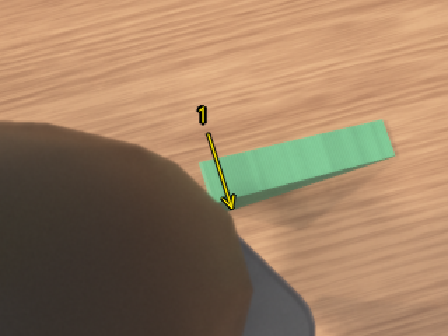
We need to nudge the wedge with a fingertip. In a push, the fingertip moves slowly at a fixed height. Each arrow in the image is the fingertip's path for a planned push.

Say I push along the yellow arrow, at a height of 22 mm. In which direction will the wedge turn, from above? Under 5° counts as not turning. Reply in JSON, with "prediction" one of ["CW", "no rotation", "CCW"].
{"prediction": "CCW"}
